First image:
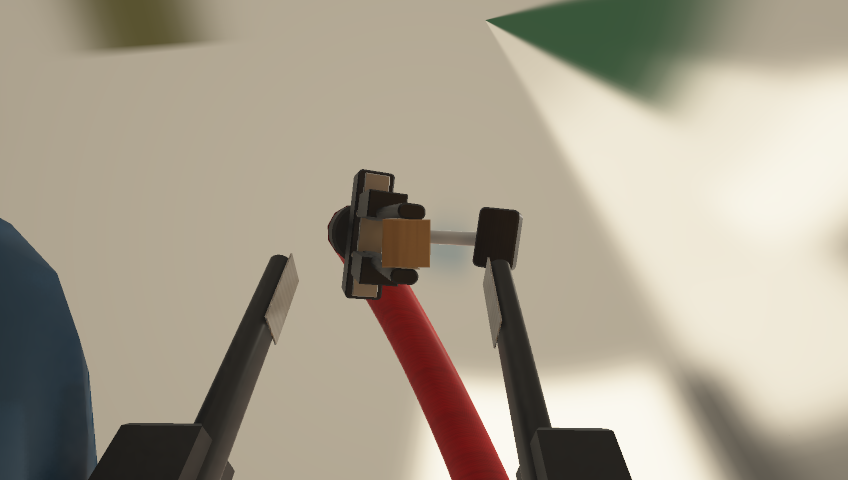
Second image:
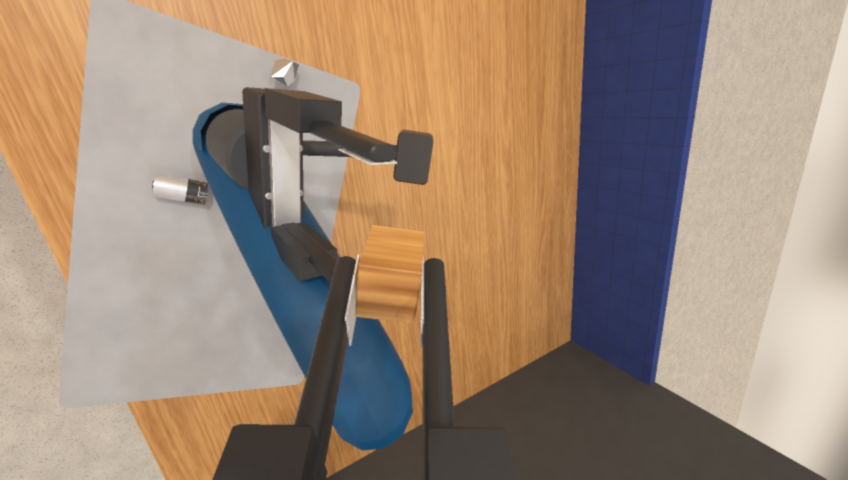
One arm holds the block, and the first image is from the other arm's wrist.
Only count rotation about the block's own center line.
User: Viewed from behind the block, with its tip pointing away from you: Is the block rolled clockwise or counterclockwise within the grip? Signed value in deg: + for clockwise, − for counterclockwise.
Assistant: 6
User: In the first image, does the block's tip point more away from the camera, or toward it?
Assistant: toward
